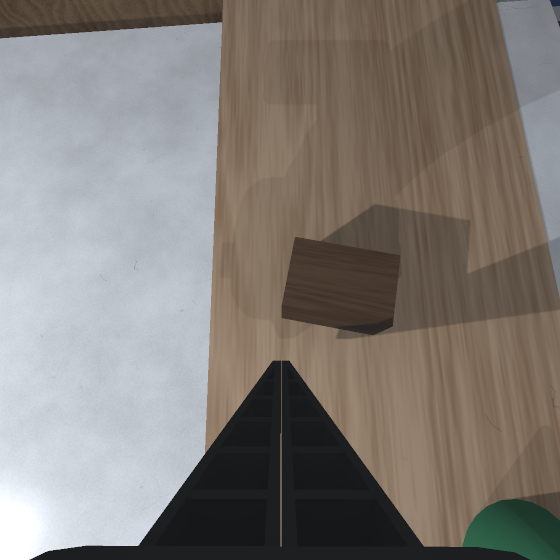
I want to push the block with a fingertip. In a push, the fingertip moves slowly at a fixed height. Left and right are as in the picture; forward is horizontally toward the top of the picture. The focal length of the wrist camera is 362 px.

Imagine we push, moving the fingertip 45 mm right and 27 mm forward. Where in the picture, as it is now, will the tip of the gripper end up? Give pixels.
(371, 310)

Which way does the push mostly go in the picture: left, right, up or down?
right

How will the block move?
It slides, and turns counterclockwise by about 20° (seen from above).
